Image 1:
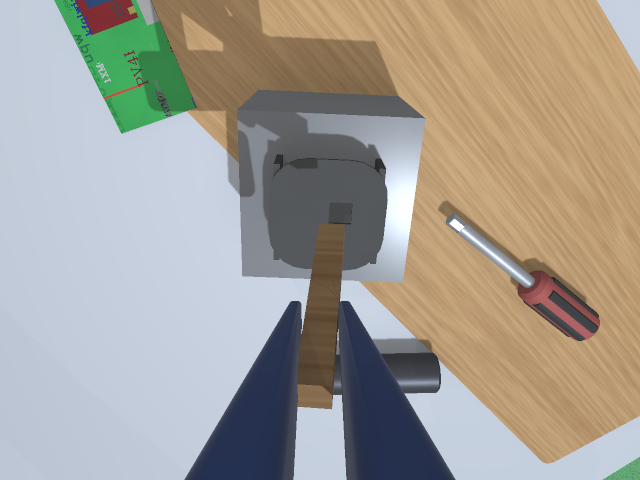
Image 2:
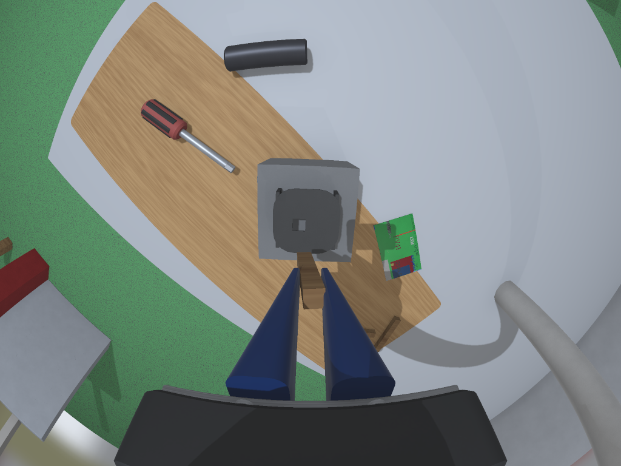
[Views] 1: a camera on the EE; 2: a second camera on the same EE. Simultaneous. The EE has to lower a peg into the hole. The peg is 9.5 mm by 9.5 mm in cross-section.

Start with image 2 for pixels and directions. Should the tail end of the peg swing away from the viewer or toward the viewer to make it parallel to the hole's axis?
Away
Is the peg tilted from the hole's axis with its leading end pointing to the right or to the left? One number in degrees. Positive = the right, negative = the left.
-4
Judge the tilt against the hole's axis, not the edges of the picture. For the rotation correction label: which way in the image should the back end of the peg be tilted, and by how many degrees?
Left, 4°
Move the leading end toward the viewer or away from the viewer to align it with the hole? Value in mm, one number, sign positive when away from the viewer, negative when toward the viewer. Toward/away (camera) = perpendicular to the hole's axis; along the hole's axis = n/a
-8.8
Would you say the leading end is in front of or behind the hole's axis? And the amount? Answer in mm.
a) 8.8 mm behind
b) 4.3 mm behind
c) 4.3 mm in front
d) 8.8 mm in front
a
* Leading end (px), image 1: (331, 234)
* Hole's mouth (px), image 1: (340, 213)
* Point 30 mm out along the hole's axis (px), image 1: (343, 239)
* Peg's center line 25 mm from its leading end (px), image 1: (326, 277)
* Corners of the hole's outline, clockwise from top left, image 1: (329, 202), (352, 203), (350, 224), (328, 223)
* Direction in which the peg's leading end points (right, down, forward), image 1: [0.09, -0.59, 0.80]
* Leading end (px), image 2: (303, 258)
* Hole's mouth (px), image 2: (298, 225)
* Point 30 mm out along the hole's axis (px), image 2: (297, 238)
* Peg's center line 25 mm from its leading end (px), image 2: (306, 269)
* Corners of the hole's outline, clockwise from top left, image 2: (292, 218), (305, 219), (305, 231), (292, 230)
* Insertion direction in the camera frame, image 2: [0.00, -0.35, 0.94]
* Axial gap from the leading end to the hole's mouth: 45.0 mm
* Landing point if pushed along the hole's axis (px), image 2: (305, 235)
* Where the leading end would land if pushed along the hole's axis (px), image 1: (329, 194)
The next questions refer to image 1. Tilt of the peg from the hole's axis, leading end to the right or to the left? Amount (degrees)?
6° right
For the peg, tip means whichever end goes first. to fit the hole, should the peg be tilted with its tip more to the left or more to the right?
left
